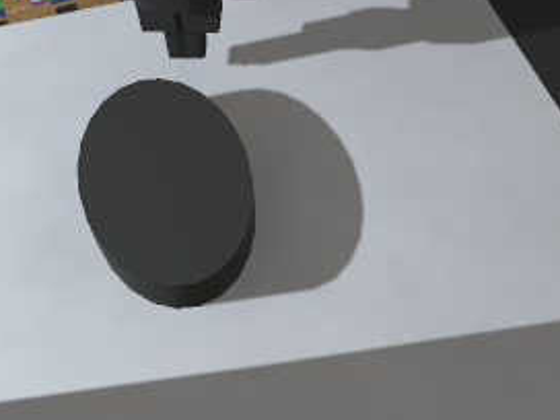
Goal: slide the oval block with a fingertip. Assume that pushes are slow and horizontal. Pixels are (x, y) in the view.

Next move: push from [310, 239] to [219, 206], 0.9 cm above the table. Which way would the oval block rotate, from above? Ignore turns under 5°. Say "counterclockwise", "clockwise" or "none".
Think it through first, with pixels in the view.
In the view, it goes mostly left.
The center of mass is at [167, 185].
The push's line passes through the center of mass.
Pushing left, through the center of mass, slides it with almost no turn.
Answer: none
